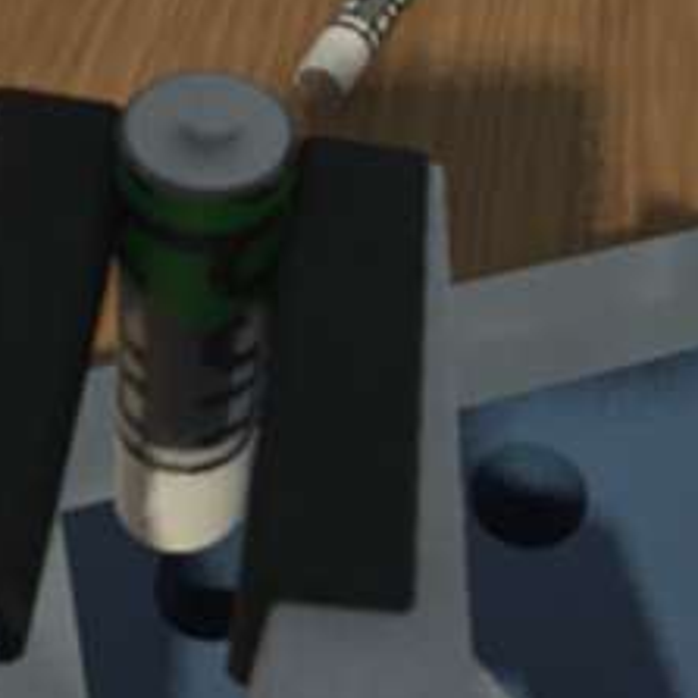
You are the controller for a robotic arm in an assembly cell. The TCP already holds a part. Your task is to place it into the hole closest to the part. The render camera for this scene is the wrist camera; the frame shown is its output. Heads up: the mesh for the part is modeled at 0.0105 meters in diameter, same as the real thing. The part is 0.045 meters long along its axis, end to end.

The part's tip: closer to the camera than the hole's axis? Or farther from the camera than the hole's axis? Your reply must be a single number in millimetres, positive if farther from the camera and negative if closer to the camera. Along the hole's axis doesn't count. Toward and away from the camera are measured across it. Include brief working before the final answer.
Tip at (180, 494), hole at (218, 580)
Gap along the axis ≈ 11.8 mm
Pushed straight in, it lands at (194, 560)
Its miss has a component of 25.0 px farther from the camera
Scale that way ≈ 10.41 px/mm
Offset = 25.0 / 10.41 = 2.4 mm
Answer: +2.4
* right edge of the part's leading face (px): (241, 483)
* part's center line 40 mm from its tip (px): (205, 172)
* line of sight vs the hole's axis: 26°
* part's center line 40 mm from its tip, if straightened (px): (114, 165)
